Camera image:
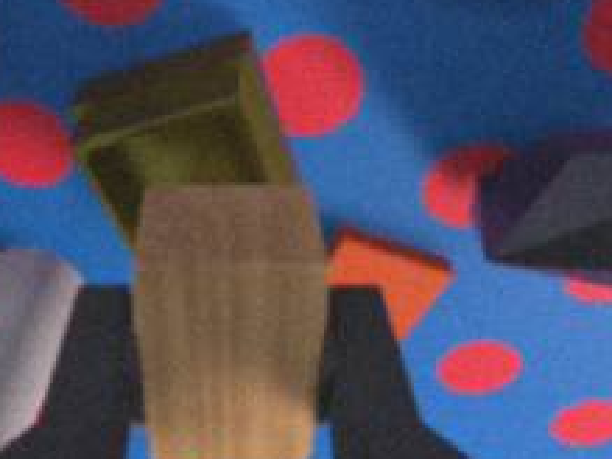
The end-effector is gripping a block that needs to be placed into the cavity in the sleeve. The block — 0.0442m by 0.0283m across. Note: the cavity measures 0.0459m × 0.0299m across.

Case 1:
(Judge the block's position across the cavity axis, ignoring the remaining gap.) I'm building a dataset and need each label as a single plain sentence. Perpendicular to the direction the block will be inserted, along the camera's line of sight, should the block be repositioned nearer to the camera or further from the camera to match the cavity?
It should be repositioned nearer to the camera.

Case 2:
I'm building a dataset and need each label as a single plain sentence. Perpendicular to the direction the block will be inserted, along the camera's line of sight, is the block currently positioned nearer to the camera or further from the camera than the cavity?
It is positioned further from the camera.

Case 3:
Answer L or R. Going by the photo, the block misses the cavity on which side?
R

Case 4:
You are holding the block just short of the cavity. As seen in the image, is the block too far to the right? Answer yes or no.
Yes

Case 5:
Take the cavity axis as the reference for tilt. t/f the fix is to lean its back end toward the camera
false

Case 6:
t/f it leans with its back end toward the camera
true

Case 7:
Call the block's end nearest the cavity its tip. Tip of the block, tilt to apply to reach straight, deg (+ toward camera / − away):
5.2°

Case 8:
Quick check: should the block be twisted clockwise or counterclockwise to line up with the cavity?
counterclockwise

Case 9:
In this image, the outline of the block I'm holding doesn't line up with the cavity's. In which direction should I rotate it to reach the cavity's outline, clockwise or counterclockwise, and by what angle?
Counterclockwise, 19.2°.

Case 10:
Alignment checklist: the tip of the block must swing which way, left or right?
right

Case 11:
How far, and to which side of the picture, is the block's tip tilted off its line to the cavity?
3.6° to the left
